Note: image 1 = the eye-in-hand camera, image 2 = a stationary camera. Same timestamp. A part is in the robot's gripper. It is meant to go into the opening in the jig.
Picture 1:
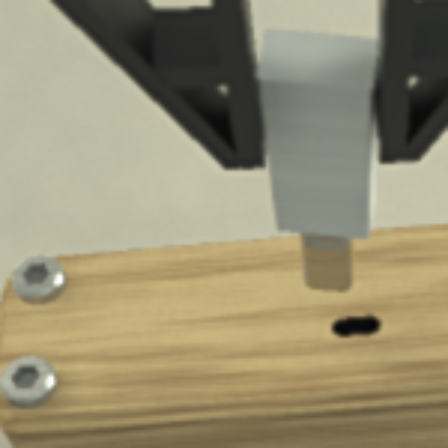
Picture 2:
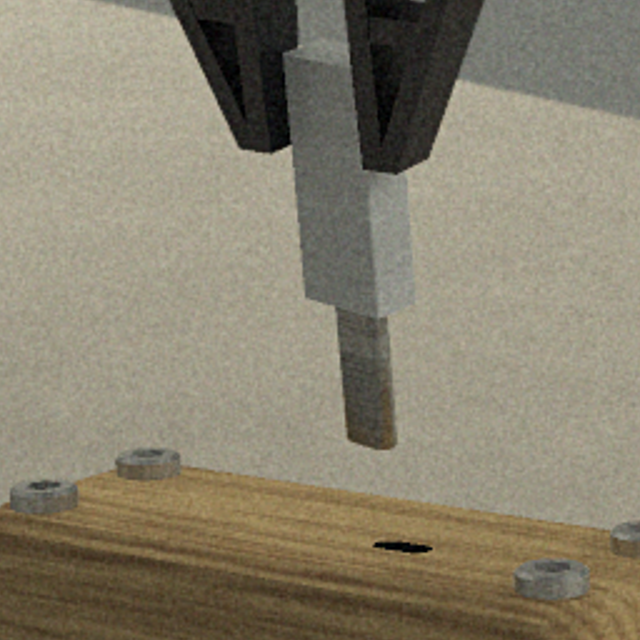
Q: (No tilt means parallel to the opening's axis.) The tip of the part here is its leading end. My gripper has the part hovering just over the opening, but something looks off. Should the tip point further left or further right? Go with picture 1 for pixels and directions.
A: Further right.
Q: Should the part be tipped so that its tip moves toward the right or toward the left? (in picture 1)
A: Its tip should move toward the right.
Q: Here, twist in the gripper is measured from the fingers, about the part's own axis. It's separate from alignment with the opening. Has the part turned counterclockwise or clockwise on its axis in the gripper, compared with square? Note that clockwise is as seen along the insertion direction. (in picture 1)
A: clockwise
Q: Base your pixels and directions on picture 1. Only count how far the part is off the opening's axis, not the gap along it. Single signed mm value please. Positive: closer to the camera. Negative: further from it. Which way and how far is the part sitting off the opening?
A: 0.6
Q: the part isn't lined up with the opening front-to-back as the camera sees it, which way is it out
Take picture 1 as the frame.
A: forward, toward the camera
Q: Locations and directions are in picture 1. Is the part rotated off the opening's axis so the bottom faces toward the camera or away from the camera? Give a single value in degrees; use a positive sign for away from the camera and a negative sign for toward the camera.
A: 10
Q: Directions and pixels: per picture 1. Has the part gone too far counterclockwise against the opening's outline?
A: No
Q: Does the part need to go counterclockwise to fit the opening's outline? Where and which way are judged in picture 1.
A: Yes
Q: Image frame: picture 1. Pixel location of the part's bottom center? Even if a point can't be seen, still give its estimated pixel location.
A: (328, 281)
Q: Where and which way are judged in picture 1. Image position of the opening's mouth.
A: (356, 326)
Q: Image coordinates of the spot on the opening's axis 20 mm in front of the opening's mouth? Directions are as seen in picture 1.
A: (341, 207)
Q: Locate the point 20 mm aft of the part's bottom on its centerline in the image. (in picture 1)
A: (323, 173)
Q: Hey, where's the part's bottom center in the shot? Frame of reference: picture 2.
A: (372, 441)
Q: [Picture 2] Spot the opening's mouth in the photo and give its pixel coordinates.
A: (402, 546)
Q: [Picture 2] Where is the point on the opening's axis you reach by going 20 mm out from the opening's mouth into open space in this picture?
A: (396, 326)
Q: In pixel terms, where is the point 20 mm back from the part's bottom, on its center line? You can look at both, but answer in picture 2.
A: (354, 228)
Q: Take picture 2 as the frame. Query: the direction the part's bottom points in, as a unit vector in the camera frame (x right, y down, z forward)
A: [0.05, 0.91, 0.40]
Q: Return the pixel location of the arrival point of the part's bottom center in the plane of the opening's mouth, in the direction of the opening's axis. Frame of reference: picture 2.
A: (375, 545)
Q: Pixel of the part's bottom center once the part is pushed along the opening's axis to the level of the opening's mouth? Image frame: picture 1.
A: (336, 333)
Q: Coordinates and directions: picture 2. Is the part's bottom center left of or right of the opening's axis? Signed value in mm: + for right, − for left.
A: -2.4
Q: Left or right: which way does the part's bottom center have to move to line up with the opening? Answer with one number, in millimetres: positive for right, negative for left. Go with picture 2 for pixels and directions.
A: 2.4
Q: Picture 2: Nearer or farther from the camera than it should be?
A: farther
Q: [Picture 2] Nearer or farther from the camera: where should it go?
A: nearer
